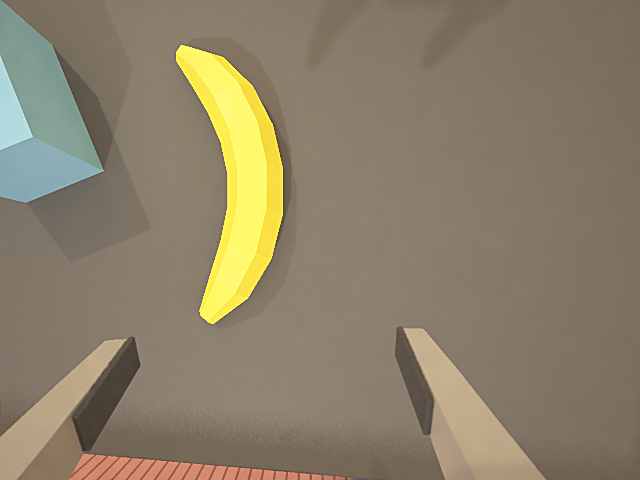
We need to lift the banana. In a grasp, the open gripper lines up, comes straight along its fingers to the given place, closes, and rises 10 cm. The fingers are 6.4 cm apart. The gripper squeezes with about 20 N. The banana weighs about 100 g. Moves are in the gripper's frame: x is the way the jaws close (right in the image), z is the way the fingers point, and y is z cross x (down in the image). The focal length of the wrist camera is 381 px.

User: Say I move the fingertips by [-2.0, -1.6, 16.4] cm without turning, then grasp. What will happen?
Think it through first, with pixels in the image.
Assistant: Open fingertips: [204, 168] and [305, 166]
Their height above the table: 0.6 cm
Way in: clear.
The fingers overlap it by 2.7 cm from their tips.
Width at the pads: 3.4 cm
Once gripped, the pads press on it about 5° from head-on.
Weight: about 100 g
Center of mass: [239, 173]
The pads can hold that.
Answer: It's held firmly, and lifts cleanly.
